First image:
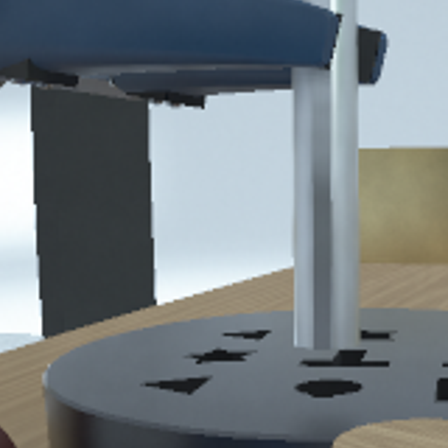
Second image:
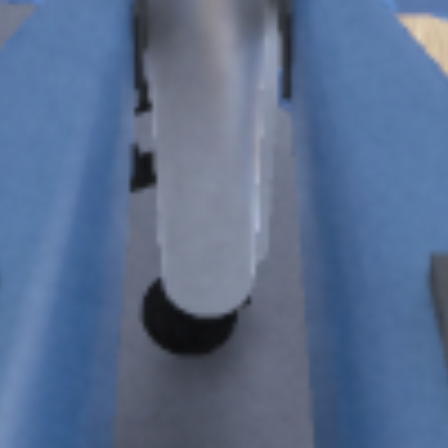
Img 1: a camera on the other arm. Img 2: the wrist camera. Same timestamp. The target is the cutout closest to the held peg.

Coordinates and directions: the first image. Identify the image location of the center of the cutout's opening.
[328, 387]
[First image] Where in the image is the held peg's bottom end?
[326, 344]
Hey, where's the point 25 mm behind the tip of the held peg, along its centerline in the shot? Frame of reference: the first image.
[326, 232]
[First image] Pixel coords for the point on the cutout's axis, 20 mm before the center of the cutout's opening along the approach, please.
[327, 300]
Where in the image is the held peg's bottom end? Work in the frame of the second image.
[208, 273]
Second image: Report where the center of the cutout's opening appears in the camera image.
[189, 311]
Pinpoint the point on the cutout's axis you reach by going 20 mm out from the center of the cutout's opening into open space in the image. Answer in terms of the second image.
[196, 247]
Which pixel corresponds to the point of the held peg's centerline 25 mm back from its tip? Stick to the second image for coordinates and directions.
[207, 190]
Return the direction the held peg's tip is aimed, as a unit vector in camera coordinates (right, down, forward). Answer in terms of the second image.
[-0.02, 0.66, 0.75]
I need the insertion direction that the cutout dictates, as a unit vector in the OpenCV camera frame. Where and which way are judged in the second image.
[-0.09, 0.68, 0.73]
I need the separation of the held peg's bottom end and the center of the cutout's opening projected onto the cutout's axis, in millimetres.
10.3
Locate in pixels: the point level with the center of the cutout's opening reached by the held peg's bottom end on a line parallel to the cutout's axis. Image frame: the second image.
[203, 305]
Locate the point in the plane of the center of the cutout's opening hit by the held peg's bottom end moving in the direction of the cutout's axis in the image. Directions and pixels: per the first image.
[327, 389]
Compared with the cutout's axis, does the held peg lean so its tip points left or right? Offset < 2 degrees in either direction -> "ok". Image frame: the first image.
ok
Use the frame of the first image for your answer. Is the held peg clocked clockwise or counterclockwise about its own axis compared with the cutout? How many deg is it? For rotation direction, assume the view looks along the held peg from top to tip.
4.1 degrees counterclockwise
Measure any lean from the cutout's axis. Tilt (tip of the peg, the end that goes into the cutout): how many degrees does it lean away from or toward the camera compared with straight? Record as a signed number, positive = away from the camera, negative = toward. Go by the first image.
-4.4°
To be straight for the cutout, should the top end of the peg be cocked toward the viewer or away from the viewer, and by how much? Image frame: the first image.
Toward the viewer, 4.4°
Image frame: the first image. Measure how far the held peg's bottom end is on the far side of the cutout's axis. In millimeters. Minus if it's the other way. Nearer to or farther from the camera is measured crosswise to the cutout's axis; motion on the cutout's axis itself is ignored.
-2.7
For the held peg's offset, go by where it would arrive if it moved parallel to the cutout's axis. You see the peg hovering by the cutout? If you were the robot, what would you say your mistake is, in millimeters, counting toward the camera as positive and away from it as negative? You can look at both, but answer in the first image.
+2.7 mm
